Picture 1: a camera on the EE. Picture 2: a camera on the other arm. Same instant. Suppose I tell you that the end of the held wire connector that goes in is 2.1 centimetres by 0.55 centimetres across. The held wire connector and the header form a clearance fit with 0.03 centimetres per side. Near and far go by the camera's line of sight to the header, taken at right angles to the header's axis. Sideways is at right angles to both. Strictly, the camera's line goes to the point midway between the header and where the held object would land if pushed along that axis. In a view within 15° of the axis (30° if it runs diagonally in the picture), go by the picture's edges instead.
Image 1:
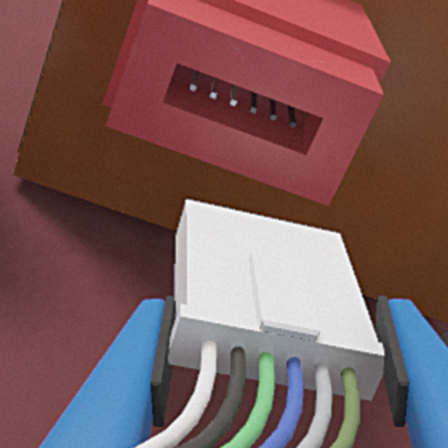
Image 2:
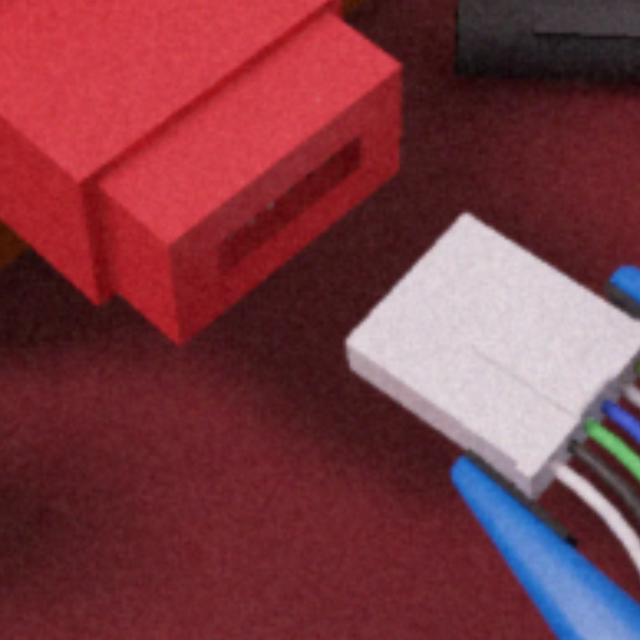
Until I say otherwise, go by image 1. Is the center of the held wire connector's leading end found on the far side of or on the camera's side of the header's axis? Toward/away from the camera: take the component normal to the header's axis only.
Far side
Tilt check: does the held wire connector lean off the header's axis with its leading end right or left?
Left
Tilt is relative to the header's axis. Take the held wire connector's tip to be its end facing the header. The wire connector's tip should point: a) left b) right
b
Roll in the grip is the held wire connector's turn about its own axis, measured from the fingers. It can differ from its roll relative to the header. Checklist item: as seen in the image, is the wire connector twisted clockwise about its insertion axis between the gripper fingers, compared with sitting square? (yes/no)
Yes
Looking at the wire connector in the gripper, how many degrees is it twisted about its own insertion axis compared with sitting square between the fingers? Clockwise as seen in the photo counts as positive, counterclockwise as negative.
17°
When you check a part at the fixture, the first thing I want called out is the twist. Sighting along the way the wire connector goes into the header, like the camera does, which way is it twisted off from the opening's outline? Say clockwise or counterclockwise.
counterclockwise
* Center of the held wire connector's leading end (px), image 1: [258, 233]
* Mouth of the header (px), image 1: [243, 110]
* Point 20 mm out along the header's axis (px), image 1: [240, 172]
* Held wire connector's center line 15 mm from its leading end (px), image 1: [269, 299]
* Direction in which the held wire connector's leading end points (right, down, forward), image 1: [-0.08, -0.42, 0.91]
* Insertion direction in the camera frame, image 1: [0.00, -0.42, 0.91]
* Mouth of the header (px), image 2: [291, 205]
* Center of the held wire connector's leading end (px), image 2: [406, 288]
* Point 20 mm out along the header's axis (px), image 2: [425, 313]
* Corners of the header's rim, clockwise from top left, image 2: [216, 246], [361, 132], [361, 167], [219, 279]
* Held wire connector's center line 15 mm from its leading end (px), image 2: [514, 360]
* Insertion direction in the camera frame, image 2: [-0.71, -0.51, 0.49]
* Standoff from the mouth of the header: 11 mm
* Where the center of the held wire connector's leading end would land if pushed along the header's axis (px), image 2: [337, 232]
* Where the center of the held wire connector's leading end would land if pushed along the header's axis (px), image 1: [258, 195]
